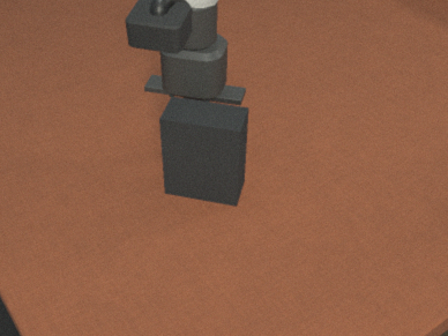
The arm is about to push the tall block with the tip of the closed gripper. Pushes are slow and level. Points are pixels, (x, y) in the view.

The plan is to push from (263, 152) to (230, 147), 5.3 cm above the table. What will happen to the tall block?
It slides along with almost no turn.

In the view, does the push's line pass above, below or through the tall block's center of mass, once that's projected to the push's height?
Through it

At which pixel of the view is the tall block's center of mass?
(204, 152)

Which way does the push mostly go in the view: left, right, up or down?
left
